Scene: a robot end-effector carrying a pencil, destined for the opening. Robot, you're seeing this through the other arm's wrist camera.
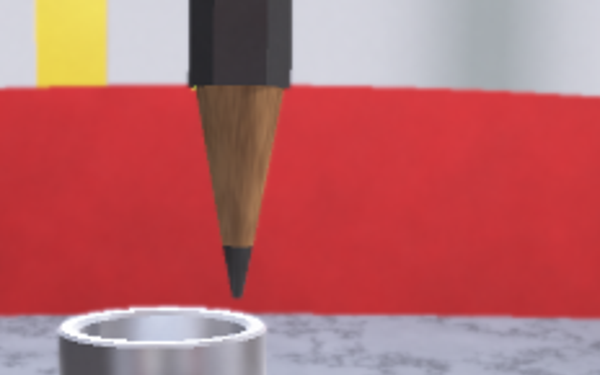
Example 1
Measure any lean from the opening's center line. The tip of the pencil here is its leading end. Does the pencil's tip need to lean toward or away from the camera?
It needs to lean away from the camera.

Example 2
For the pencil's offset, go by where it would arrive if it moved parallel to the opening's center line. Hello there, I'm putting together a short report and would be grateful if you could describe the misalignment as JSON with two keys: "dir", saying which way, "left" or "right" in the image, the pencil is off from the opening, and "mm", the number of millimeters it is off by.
{"dir": "right", "mm": 8.0}
